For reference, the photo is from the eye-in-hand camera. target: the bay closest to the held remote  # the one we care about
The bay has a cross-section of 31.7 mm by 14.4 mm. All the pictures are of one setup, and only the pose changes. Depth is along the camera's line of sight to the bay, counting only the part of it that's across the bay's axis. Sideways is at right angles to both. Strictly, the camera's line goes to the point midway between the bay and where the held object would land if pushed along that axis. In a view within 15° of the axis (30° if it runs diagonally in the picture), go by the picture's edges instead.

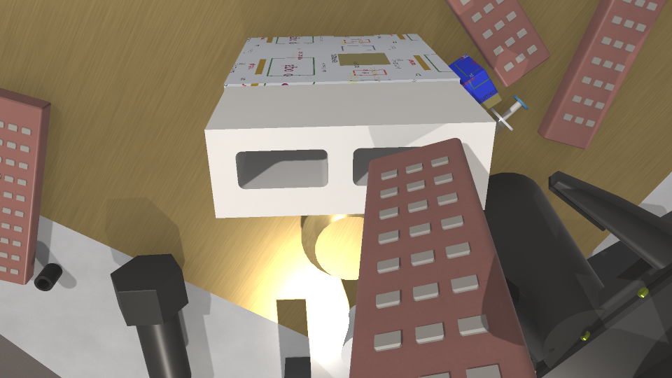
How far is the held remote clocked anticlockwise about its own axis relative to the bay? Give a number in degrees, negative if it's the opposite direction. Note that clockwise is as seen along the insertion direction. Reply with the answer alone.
18
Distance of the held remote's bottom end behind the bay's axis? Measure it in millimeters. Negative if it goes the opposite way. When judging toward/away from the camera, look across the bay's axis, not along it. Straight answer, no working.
-0.7
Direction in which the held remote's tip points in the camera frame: [0.11, -0.44, 0.89]

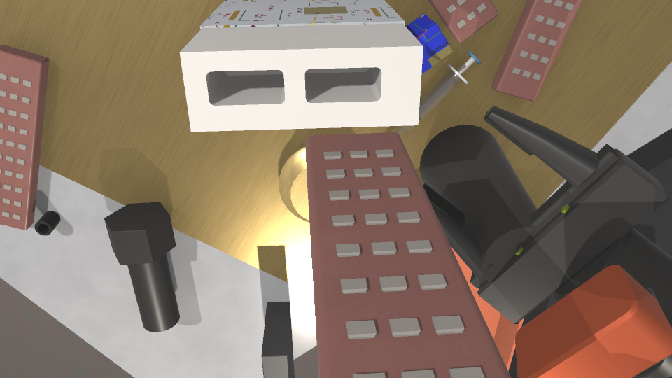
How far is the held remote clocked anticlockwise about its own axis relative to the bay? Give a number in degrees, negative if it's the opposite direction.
0
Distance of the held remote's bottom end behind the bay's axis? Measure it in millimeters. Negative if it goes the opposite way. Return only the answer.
6.8
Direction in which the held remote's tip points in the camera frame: [-0.06, -0.48, 0.87]

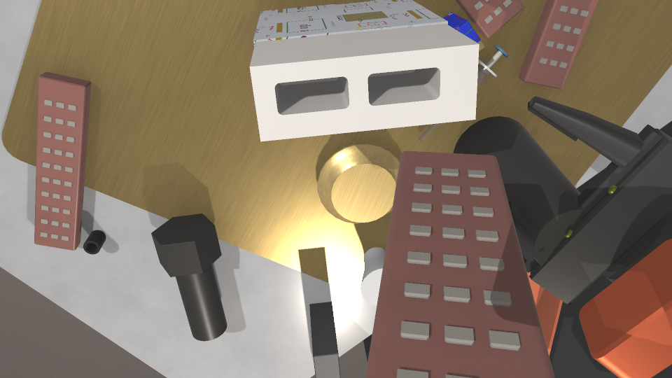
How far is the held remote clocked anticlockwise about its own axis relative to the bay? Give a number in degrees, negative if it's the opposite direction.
-4
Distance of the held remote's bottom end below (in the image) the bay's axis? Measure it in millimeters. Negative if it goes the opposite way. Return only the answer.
10.0
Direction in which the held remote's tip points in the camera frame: [0.18, -0.43, 0.88]

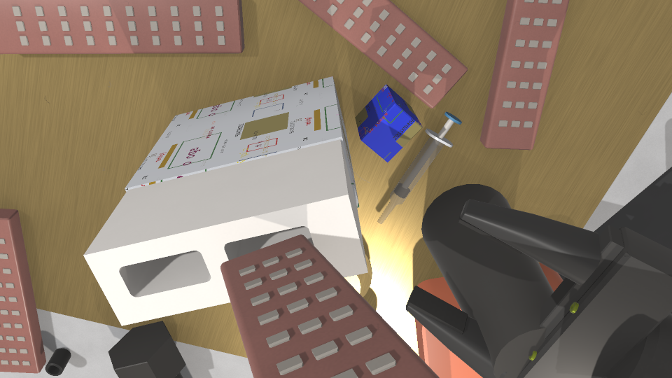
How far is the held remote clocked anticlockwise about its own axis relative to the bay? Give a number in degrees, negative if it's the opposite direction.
0
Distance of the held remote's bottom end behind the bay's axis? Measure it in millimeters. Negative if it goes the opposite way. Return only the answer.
-0.1
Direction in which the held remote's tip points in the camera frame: [-0.29, -0.17, 0.94]

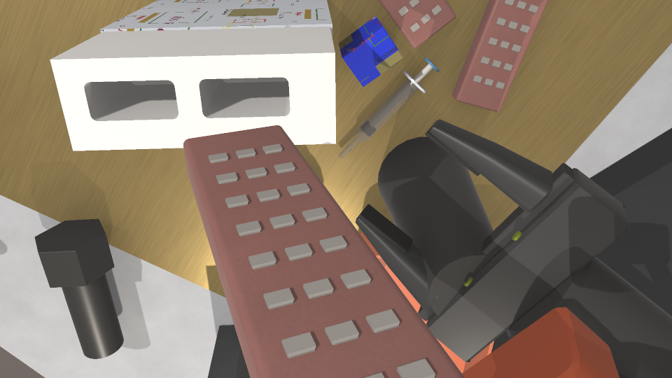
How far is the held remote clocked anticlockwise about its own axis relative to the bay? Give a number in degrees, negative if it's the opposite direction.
0
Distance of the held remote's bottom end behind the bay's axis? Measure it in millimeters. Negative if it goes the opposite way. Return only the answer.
7.3
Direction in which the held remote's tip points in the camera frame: [-0.35, -0.48, 0.80]

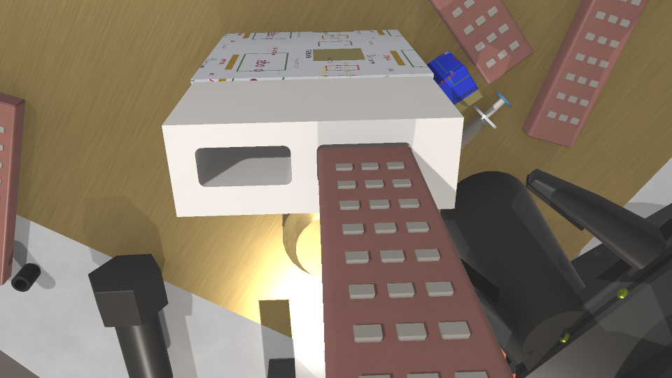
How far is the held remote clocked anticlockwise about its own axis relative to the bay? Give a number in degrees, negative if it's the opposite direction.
0
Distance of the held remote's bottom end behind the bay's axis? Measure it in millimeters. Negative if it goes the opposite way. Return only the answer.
0.0
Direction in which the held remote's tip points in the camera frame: [-0.03, -0.45, 0.89]

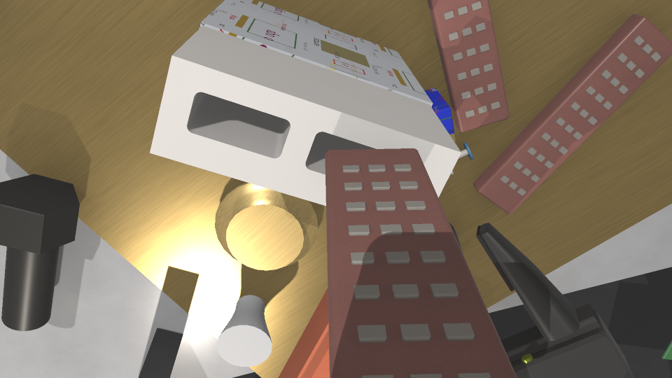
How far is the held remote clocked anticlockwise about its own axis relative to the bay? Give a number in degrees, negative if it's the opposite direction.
21
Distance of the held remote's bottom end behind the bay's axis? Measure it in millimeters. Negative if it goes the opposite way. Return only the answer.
2.2
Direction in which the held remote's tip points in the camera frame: [-0.01, -0.44, 0.90]

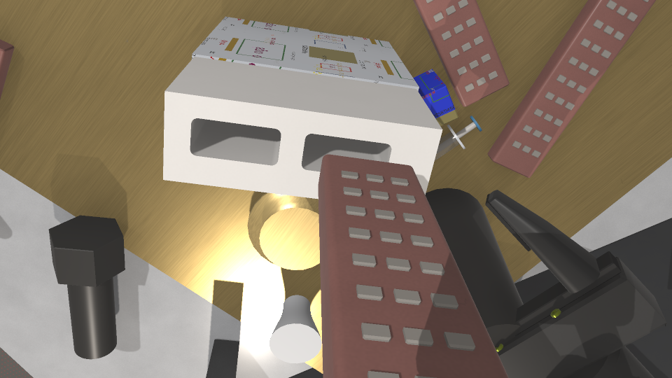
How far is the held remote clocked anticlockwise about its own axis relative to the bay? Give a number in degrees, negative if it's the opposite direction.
0
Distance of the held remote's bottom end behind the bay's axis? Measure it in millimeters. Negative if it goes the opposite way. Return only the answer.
1.8
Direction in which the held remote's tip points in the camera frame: [-0.03, -0.42, 0.91]
